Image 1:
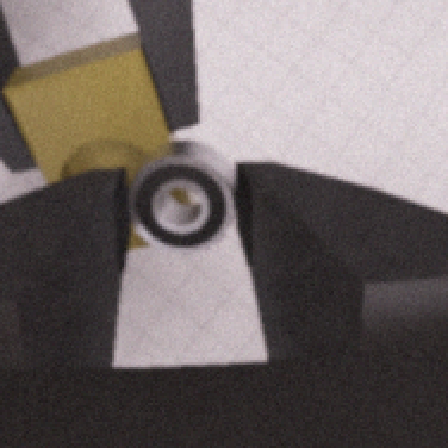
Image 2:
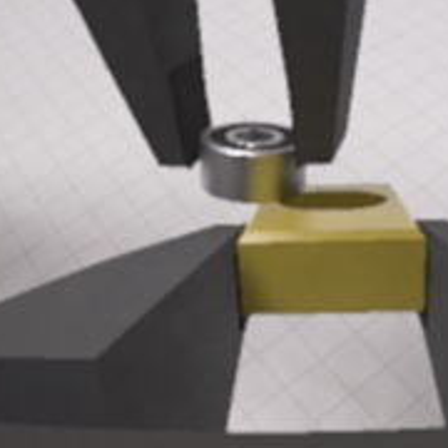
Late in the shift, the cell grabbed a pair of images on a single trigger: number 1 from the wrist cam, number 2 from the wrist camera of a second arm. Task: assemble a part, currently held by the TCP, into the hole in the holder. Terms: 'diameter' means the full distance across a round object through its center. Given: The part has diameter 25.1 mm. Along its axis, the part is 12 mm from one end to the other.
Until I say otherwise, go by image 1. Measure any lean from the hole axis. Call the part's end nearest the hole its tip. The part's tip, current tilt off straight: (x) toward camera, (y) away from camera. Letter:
y

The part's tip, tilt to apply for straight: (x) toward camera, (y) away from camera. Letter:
x

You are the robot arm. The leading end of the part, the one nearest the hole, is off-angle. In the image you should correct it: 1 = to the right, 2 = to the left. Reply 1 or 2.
2

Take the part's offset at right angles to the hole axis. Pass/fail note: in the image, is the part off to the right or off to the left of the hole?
Off to the right

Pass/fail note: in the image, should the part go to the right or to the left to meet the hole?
To the left
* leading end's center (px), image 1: [186, 187]
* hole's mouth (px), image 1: [110, 183]
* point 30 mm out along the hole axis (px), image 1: [99, 259]
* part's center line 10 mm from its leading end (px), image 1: [181, 204]
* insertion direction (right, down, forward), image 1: [0.00, -0.60, 0.80]
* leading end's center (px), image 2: [253, 182]
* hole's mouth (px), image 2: [332, 199]
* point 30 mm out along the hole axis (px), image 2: [329, 69]
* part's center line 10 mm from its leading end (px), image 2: [254, 143]
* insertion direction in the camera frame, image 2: [0.03, 0.95, 0.30]
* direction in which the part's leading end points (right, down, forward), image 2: [-0.07, 0.86, 0.50]
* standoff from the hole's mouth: 3.8 mm
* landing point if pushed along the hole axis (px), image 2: [254, 198]
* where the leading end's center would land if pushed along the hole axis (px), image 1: [186, 179]
